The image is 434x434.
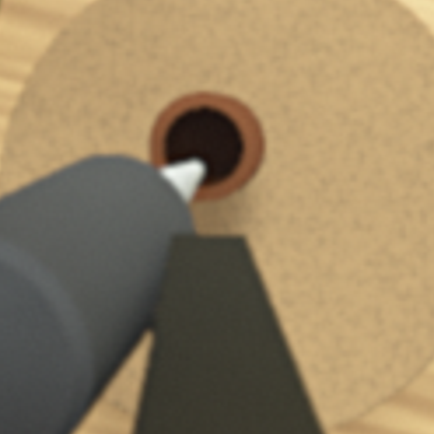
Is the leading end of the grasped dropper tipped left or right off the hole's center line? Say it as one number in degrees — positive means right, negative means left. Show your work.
Leading end at (195, 170)
50 mm back along its center line: (118, 233)
If it were straight, that would be at (170, 184)
The difference has a component of 53.6 px left
At about 8.97 px/mm, that's 53.6 / 8.97 = 6.0 mm
Its rear end leans asin(6.0 / 50) = 7° that way, so its leading end points right
=> 7
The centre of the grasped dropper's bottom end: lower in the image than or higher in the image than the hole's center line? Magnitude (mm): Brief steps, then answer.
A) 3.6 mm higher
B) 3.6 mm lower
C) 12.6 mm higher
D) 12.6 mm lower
Leading end at (195, 170), hole at (203, 146)
Gap along the axis ≈ 22.8 mm
Pushed straight in, it lands at (201, 166)
Its miss has a component of 19.7 px toward the bottom of the picture
Scale that way ≈ 5.53 px/mm
Offset = 19.7 / 5.53 = 3.6 mm
=> B
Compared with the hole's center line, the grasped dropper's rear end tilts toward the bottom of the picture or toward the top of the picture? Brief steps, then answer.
Leading end at (195, 170)
50 mm back along its center line: (118, 233)
If it were straight, that would be at (170, 184)
The difference has a component of 49.5 px toward the bottom of the picture
At about 9.0 px/mm, that's 49.5 / 9.0 = 5.5 mm
Its rear end leans asin(5.5 / 50) = 6° that way, so its leading end points toward the top of the picture
=> Down
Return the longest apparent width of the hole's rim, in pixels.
82 px
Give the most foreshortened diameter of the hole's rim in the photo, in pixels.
81 px
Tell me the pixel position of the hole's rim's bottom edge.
(203, 187)
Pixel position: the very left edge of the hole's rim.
(162, 146)
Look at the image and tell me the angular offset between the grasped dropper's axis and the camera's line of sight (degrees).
13°
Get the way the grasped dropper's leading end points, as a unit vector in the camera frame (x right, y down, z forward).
[0.15, -0.21, 0.96]
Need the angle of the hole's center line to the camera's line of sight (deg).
3°
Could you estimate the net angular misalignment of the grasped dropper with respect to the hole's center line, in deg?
9°
